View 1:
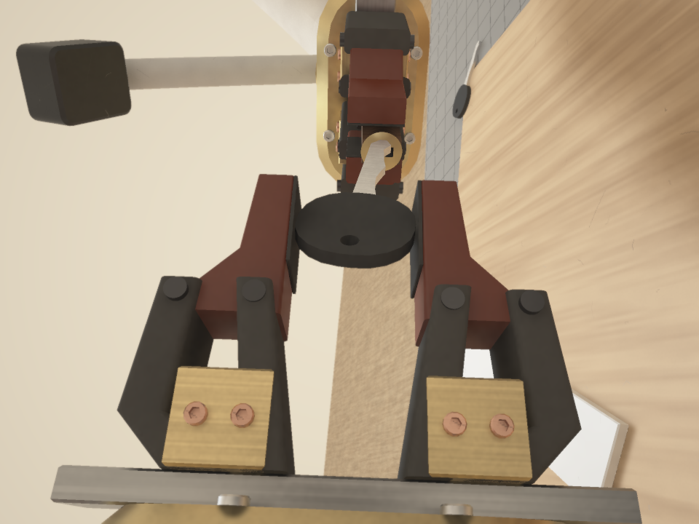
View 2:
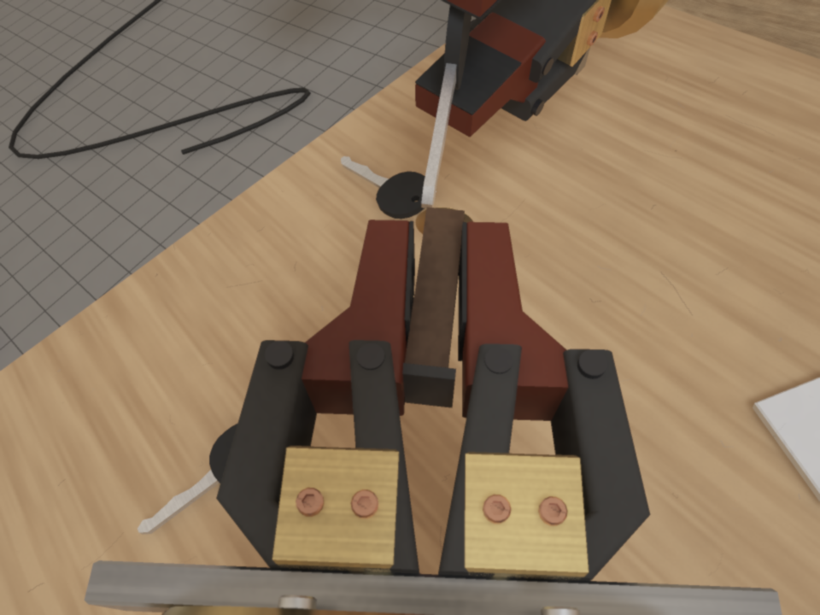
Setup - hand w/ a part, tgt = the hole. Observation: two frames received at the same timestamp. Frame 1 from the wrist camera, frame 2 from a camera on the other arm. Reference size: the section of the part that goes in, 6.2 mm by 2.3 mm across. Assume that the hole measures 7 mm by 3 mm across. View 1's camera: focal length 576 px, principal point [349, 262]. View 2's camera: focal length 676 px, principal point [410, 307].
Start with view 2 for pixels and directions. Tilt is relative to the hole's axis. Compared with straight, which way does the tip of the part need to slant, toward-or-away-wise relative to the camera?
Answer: Toward the camera
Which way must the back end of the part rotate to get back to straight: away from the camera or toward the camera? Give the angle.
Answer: Away from the camera, 9.4°
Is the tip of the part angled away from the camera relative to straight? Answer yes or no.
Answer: yes
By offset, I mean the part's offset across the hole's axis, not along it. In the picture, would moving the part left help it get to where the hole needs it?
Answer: No
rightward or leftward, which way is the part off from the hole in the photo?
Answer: leftward
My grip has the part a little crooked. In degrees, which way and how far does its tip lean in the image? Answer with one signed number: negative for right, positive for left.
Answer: 2.3°
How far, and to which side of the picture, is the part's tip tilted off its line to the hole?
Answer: 2.3° to the left
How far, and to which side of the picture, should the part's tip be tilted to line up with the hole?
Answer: 2.3° to the right
